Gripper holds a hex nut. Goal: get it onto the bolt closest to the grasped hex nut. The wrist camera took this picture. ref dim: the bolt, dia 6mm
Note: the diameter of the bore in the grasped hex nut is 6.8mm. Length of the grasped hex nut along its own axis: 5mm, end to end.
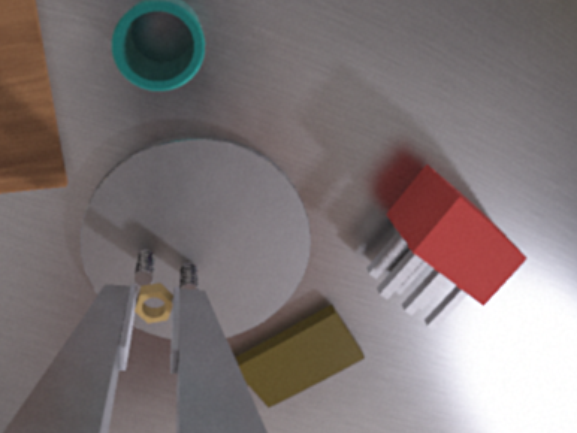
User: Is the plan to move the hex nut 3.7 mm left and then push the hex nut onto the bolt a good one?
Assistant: Yes. It's already straight, so go ahead.
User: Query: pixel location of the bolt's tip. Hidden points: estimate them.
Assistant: (143, 279)
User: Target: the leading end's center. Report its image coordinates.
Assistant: (154, 297)
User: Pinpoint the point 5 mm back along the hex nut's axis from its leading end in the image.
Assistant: (153, 307)
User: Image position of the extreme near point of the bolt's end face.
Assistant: (144, 270)
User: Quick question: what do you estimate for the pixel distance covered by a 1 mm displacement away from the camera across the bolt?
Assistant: 2.8
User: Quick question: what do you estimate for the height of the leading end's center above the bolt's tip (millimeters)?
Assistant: 9.8 mm
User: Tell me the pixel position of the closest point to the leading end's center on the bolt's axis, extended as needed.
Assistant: (141, 297)
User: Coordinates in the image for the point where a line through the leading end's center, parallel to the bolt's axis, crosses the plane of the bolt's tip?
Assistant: (156, 279)
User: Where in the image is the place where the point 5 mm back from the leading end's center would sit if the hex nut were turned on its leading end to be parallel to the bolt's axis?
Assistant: (153, 308)
